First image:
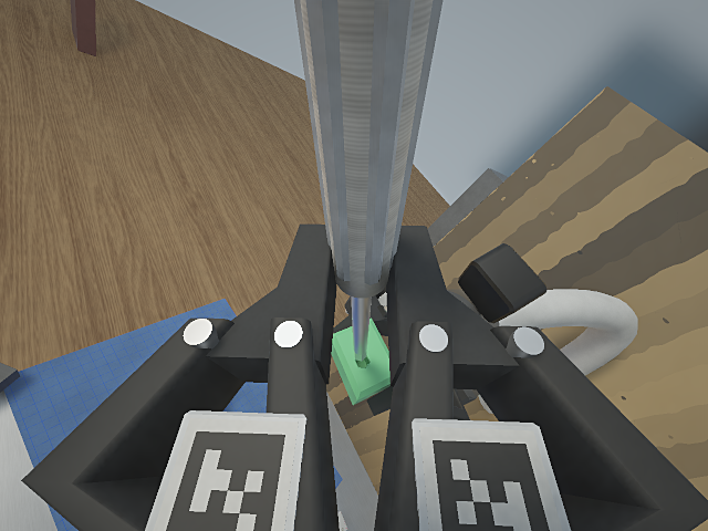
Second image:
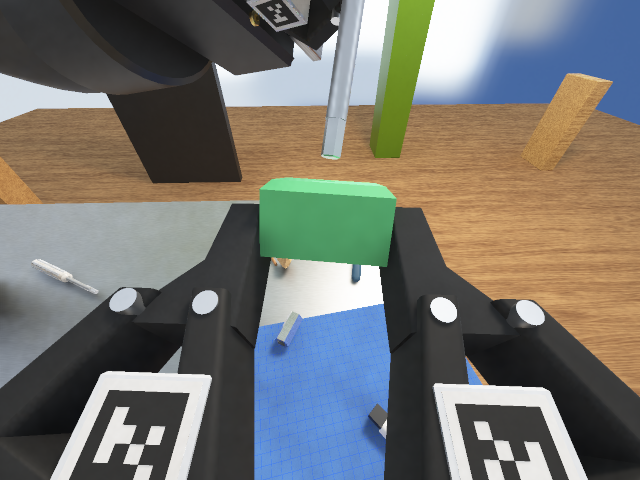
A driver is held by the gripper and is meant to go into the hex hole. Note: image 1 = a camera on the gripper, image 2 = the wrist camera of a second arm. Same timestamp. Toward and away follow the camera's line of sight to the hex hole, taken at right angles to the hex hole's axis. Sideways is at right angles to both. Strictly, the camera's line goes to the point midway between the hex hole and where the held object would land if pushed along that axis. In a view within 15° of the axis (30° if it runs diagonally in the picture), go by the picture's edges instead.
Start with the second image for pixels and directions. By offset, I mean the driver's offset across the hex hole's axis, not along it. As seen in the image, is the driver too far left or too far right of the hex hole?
Too far right
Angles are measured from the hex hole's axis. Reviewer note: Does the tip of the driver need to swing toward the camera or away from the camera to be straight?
The tip needs to swing 6.1° away from the camera.
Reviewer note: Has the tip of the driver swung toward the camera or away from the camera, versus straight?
The tip has swung 6.1° toward the camera.
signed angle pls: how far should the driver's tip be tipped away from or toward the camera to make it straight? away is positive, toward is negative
+6.1°
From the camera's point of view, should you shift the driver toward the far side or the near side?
The near side
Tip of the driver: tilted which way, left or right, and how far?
4.8° to the left
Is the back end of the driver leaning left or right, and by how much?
Right, 4.8°
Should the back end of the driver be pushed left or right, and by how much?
Left, 4.8°
